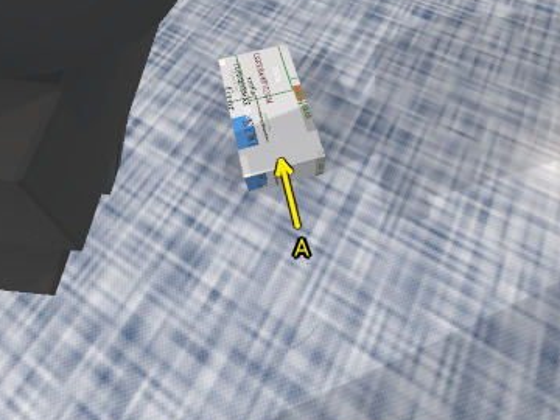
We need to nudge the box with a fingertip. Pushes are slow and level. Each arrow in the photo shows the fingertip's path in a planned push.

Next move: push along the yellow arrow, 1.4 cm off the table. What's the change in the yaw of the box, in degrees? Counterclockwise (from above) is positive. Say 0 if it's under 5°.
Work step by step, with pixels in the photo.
The push goes from (297, 226) to (281, 160).
In the photo, it goes mostly up.
The center of mass is at (269, 114).
The push's line passes through the center of mass.
Pushing up, through the center of mass, slides it with almost no turn.
Answer: 0
